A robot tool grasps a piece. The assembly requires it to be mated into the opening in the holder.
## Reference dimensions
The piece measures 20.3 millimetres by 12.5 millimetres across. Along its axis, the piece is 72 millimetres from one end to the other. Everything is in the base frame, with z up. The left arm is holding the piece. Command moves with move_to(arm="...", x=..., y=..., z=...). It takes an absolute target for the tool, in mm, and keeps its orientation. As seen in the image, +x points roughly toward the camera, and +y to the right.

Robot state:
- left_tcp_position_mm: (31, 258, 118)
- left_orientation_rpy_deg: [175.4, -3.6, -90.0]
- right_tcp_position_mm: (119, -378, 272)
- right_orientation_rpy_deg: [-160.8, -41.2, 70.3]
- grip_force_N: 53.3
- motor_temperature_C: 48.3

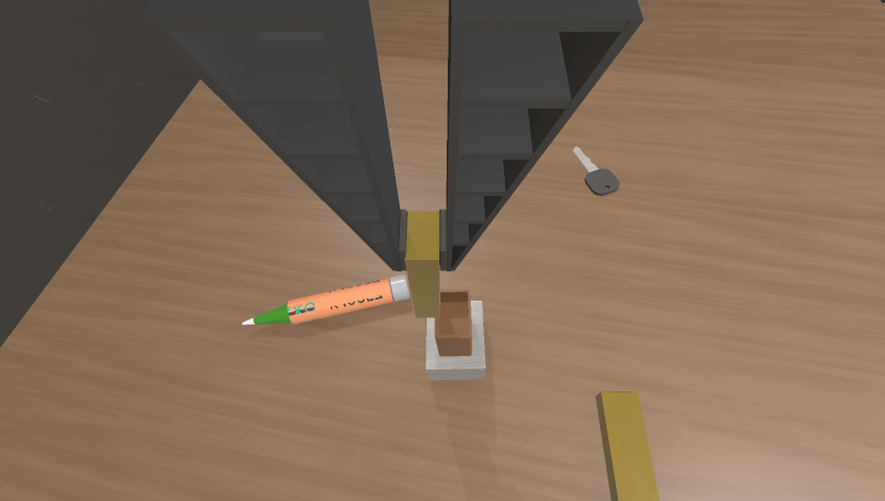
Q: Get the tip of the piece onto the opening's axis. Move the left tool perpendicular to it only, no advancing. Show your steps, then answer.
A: Now at (31, 258, 118)
Move by (6, 13, 0)
x: 31 + 6 = 37
y: 258 + 13 = 271
z: 118 + 0 = 118
Final answer: move_to(arm="left", x=37, y=271, z=118)
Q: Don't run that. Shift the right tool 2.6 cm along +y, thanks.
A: move_to(arm="right", x=119, y=-352, z=272)
